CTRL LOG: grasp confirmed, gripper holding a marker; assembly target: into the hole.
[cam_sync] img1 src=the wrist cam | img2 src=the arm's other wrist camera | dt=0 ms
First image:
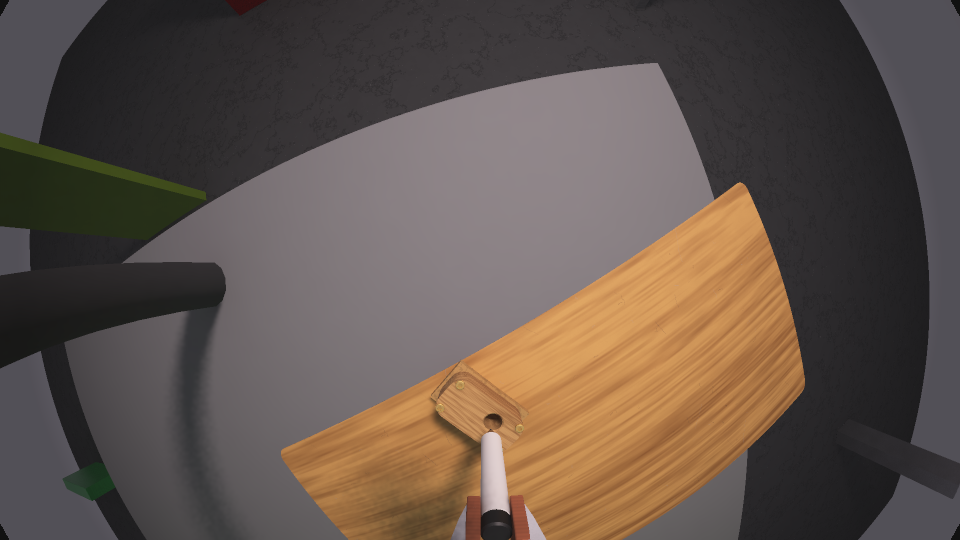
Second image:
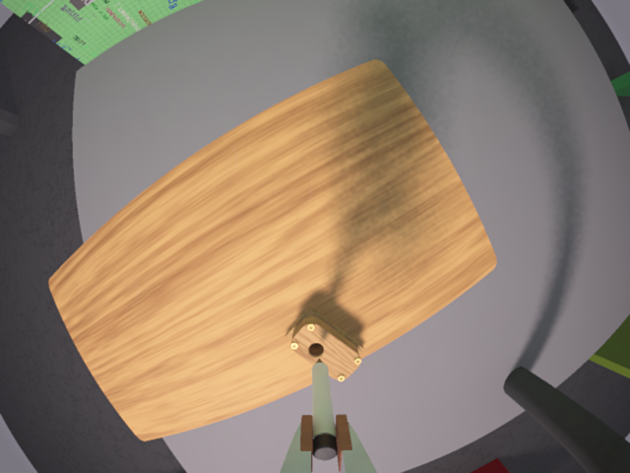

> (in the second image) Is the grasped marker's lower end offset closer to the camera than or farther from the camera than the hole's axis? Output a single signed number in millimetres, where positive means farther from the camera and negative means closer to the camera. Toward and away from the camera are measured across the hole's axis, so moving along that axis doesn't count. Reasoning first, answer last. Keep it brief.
The second image: leading end at (319, 358), hole at (316, 350)
The first image: leading end at (490, 429), hole at (492, 422)
Let g be the gap along the axis, d the offset away from the second image's camera, and s the offset to the right in the second image
s ≈ 2.2 mm
In the second image it looks 8.0 mm out along the axis: 0.42 g + 0.91 d - 0.01 s = 8.0
In the first image it looks 5.0 mm out along the axis: 0.44 g - 0.9 d - 0.03 s = 5.0
Solving: g = 15.2 mm, d = 1.8 mm
So: +1.8
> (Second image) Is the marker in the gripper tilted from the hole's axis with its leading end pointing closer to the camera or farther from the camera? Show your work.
Leading end at (319, 358)
50 mm back along its center line: (321, 391)
If it were straight, that would be at (321, 389)
The difference has a component of 2.3 px farther from the camera
At about 1.13 px/mm, that's 2.3 / 1.13 = 2.0 mm
Its rear end leans asin(2.0 / 50) = 2° that way, so its leading end points closer to the camera
So: Closer
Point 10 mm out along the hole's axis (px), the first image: (493, 428)
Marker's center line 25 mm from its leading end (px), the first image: (491, 445)
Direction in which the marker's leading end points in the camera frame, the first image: [0.01, 0.04, 1.00]
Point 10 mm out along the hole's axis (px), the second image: (316, 354)
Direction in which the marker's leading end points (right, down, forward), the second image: [-0.01, -0.04, 1.00]
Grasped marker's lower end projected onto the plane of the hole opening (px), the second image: (318, 351)
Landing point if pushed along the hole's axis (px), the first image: (489, 420)
